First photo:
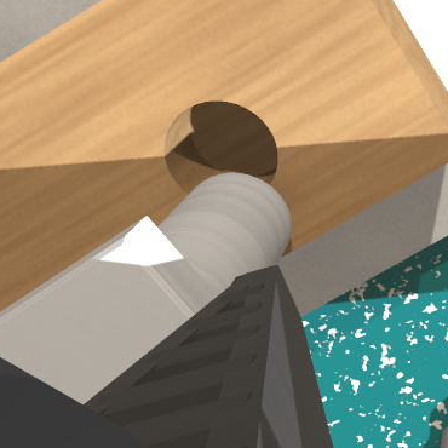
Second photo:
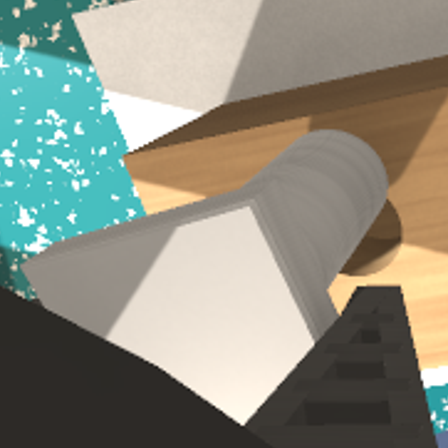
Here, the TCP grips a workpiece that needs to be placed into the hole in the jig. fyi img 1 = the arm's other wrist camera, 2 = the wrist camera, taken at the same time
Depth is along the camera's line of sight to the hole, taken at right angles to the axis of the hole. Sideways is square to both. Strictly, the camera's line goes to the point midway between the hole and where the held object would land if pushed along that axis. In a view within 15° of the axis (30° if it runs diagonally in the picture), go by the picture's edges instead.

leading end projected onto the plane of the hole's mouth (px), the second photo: [344, 170]
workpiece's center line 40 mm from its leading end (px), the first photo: [140, 354]
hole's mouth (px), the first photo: [221, 154]
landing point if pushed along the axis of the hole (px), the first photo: [245, 211]
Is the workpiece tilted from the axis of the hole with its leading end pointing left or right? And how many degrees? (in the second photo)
left, 3°
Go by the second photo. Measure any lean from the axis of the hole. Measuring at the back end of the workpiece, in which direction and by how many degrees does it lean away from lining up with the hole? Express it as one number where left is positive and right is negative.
-3°
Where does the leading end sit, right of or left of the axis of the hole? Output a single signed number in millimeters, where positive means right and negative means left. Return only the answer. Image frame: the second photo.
-7
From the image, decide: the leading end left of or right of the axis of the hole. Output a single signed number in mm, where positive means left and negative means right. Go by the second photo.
7
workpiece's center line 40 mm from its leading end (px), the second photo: [222, 307]
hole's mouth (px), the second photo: [350, 228]
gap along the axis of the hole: 3 mm
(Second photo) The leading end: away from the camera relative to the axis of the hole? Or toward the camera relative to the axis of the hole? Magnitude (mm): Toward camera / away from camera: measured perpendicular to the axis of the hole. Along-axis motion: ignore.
toward, 7 mm
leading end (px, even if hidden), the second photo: [337, 177]
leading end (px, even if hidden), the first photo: [240, 219]
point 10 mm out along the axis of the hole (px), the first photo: [205, 174]
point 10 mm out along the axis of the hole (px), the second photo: [326, 255]
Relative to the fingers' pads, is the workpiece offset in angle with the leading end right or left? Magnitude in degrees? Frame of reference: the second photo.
right, 1°
